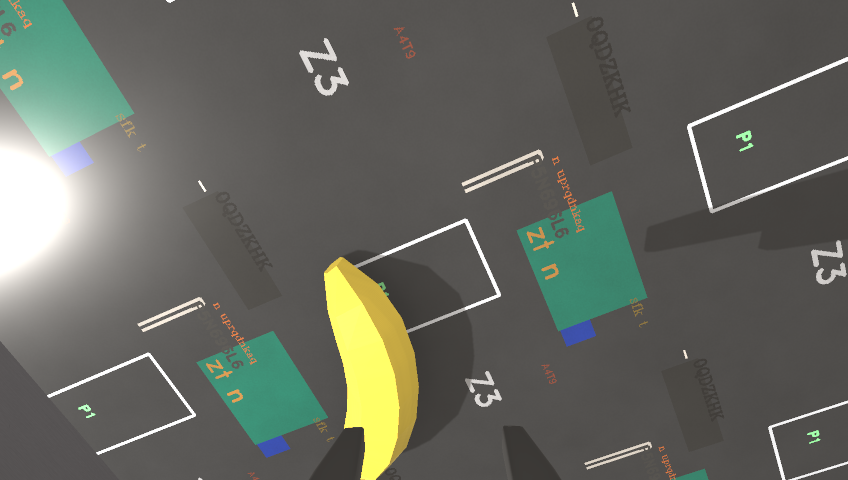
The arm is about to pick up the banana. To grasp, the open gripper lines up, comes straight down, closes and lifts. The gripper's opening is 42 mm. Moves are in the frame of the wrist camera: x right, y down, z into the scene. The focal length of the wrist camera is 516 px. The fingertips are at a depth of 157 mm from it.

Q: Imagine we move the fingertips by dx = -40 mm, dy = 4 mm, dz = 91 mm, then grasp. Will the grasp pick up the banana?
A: No.

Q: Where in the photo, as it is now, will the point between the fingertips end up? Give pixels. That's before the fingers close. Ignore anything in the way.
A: (347, 374)
